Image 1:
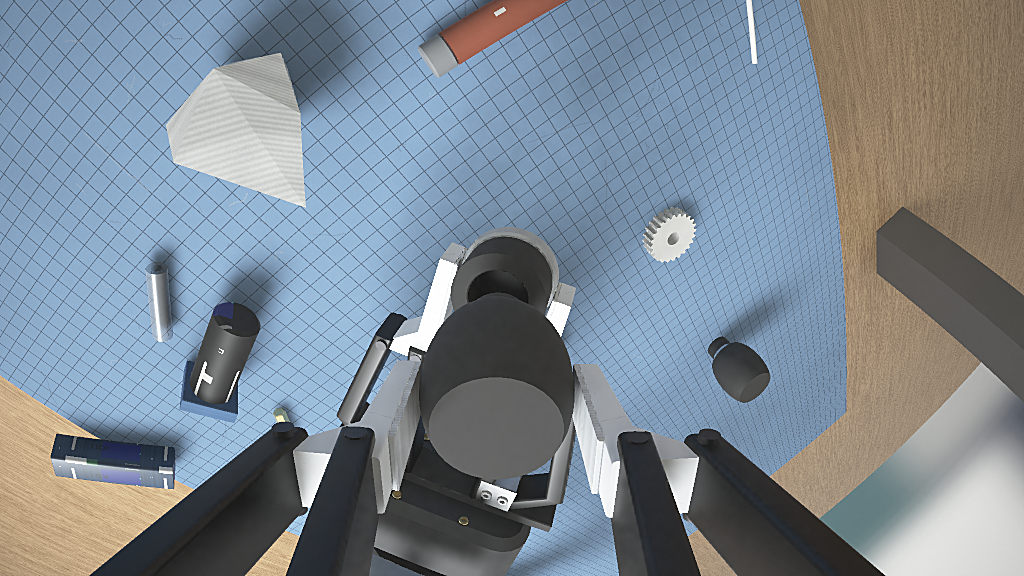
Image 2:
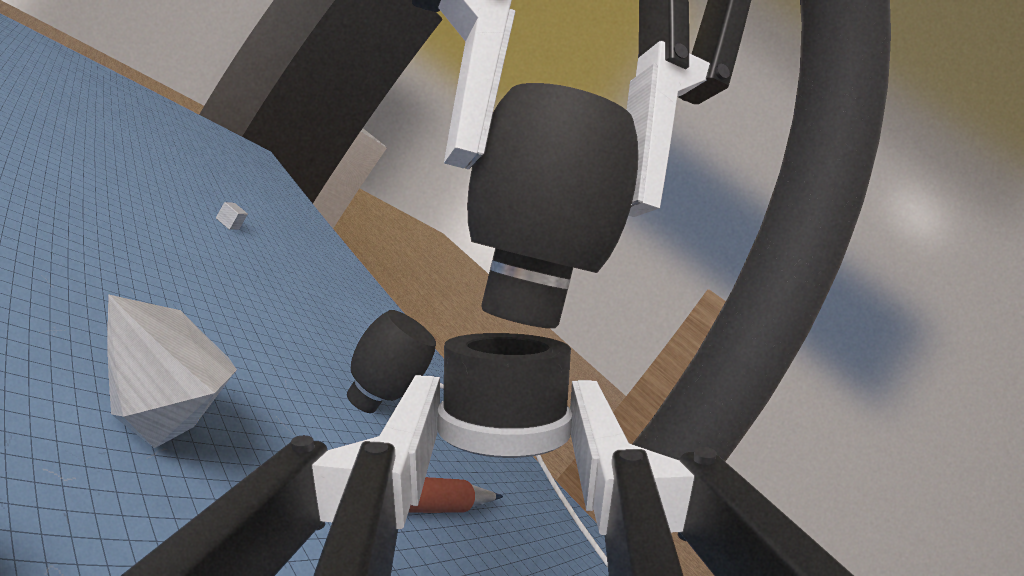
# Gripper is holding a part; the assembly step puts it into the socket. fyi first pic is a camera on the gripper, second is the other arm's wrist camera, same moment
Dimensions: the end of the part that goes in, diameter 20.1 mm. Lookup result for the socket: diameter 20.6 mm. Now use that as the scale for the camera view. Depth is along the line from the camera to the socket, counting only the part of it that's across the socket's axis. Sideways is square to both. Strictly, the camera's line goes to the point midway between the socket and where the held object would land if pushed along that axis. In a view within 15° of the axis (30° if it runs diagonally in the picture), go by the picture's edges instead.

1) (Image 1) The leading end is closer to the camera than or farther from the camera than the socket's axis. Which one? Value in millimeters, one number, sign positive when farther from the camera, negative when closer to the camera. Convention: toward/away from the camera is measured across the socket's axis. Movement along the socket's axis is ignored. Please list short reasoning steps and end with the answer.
Image 1: leading end at (498, 319), socket at (497, 299)
Image 2: leading end at (519, 318), socket at (507, 345)
Let g be the gap along the axis, d the offset away from image 1's camera, and s the offset to the right in image 1
s ≈ 2.9 mm
In image 1 it looks 5.6 mm out along the axis: 0.48 g + 0.88 d - 0.01 s = 5.6
In image 2 it looks 6.9 mm out along the axis: 0.98 g - 0.21 d - 0.02 s = 6.9
Solving: g = 7.6 mm, d = 2.3 mm
Answer: 2.3

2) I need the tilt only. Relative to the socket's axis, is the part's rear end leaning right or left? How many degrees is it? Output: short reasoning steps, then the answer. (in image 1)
Leading end at (498, 319)
50 mm back along its center line: (496, 418)
If it were straight, that would be at (455, 412)
The difference has a component of 39.8 px right
At about 4.1 px/mm, that's 39.8 / 4.1 = 9.7 mm
Its rear end leans asin(9.7 / 50) = 11° that way, so its leading end points left
Answer: 11° right
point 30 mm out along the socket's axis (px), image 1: (475, 344)
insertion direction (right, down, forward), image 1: [0.19, -0.41, 0.89]
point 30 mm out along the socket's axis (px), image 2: (512, 227)
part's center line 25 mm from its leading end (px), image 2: (543, 220)
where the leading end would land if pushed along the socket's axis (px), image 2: (518, 347)
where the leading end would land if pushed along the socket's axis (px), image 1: (502, 308)
